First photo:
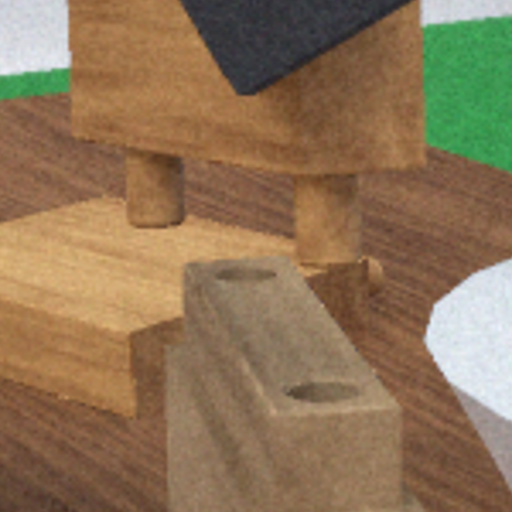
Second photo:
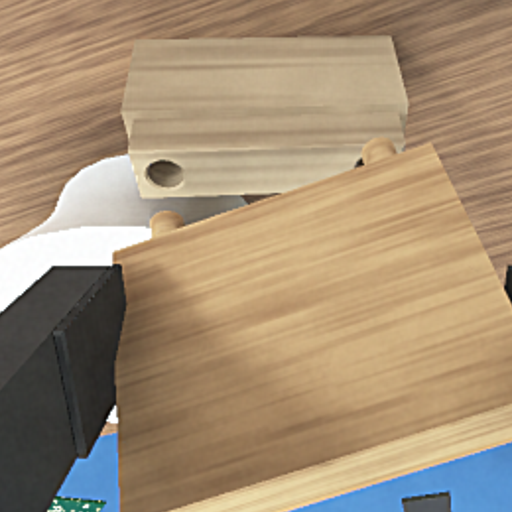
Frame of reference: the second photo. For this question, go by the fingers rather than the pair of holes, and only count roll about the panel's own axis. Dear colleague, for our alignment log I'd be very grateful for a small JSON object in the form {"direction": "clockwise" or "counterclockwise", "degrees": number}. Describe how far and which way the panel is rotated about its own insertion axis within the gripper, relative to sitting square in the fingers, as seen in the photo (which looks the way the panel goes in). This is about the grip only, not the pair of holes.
{"direction": "counterclockwise", "degrees": 15}

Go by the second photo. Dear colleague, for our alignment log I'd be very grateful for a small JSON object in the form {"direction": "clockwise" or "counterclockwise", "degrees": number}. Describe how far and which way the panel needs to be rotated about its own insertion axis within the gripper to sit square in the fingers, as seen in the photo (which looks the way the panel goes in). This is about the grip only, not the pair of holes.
{"direction": "clockwise", "degrees": 15}

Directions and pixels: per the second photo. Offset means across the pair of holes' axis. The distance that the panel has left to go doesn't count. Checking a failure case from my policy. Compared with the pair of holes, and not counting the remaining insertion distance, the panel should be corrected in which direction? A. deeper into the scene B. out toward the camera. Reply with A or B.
A

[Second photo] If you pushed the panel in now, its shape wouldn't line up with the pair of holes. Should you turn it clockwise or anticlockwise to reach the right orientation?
Turn it clockwise.

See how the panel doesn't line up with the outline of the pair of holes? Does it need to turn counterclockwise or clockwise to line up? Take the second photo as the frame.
clockwise

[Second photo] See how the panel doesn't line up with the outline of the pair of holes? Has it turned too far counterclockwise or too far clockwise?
counterclockwise

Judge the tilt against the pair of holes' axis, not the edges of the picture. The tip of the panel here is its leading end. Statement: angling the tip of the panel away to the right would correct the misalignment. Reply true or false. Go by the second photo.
true
